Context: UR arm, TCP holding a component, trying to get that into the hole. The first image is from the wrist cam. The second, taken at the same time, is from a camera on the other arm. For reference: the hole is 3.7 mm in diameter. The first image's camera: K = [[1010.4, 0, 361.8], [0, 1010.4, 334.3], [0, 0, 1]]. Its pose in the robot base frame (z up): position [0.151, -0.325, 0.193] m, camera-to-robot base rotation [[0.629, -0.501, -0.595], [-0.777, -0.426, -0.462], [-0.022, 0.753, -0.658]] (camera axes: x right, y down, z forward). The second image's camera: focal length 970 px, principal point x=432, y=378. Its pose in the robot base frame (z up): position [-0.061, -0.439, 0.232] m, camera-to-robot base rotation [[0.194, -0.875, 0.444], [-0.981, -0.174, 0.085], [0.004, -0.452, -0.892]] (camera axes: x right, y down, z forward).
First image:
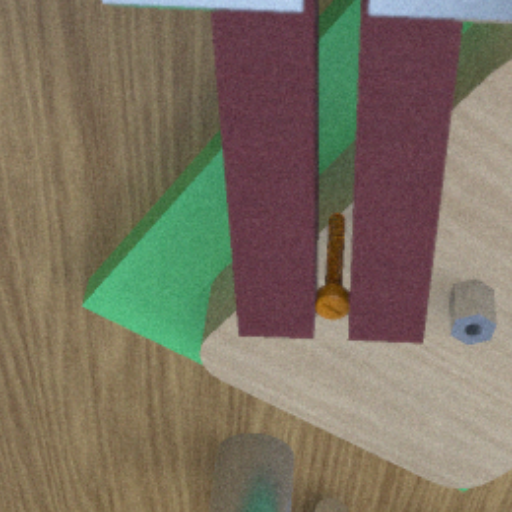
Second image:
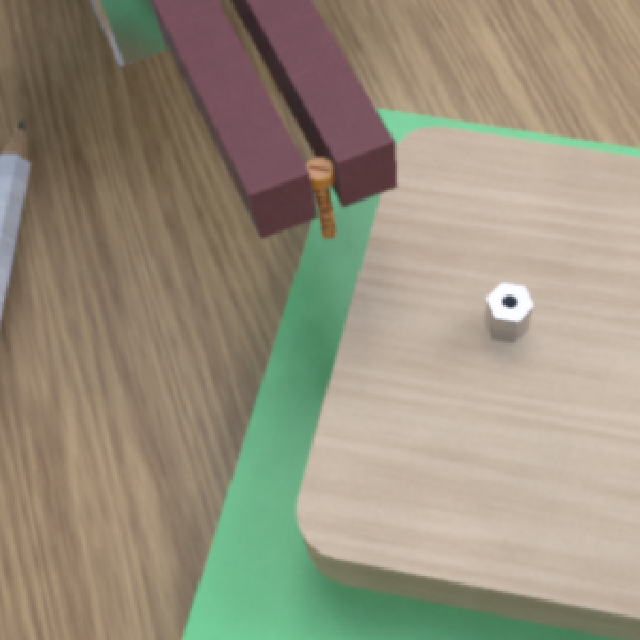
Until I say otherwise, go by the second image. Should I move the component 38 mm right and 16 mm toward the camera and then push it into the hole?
Yes. It's already straight, so go ahead.
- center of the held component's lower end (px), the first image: x=337, y=218
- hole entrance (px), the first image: x=473, y=329
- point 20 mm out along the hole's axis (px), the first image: x=478, y=410
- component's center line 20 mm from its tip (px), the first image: x=332, y=302
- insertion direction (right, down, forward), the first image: [0.02, -0.75, 0.66]
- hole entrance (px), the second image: x=510, y=301
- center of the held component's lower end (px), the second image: x=329, y=233
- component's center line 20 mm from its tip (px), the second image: x=319, y=173
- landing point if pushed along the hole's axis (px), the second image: x=330, y=240
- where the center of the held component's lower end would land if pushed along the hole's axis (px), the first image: x=337, y=209
